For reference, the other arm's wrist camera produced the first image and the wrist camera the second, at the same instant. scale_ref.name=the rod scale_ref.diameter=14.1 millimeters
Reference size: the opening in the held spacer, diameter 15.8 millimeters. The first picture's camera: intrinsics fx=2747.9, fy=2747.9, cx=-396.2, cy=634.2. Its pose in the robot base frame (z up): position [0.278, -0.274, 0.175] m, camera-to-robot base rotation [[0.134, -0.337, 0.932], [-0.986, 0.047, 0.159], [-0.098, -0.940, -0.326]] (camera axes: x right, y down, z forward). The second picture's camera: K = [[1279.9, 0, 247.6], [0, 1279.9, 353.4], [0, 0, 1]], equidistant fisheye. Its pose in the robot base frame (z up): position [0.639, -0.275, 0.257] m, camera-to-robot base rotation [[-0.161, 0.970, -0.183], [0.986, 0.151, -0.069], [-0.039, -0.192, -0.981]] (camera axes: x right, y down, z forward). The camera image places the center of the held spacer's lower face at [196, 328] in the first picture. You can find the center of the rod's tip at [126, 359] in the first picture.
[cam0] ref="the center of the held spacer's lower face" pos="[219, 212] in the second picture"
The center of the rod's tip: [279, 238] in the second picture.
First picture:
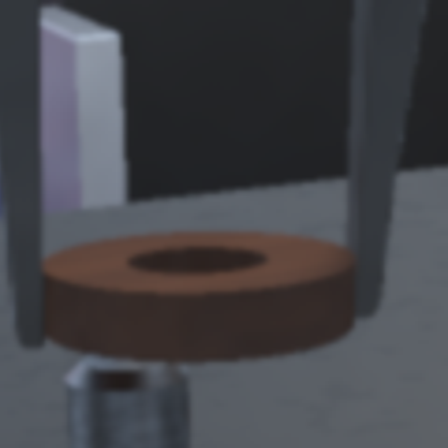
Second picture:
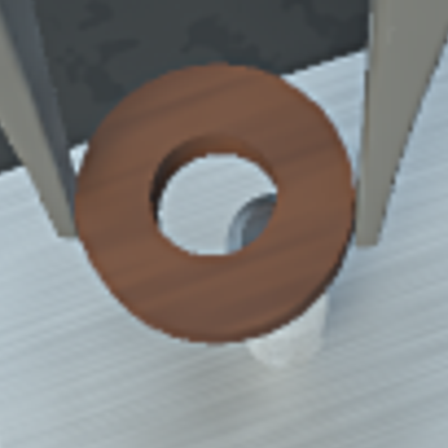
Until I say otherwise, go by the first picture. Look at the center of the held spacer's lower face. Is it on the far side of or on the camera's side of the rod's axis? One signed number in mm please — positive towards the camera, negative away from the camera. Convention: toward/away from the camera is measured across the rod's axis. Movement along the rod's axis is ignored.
1.0

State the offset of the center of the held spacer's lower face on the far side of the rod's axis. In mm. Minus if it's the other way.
-1.0
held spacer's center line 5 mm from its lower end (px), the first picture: [196, 285]
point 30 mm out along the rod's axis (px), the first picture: [116, 99]
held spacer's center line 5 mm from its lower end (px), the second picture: [215, 200]
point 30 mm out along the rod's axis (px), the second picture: [274, 161]
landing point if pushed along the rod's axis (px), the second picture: [220, 220]
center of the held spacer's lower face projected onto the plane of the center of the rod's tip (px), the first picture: [197, 357]

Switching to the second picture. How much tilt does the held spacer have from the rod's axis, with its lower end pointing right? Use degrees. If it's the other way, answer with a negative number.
2.0

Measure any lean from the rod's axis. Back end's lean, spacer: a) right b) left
b
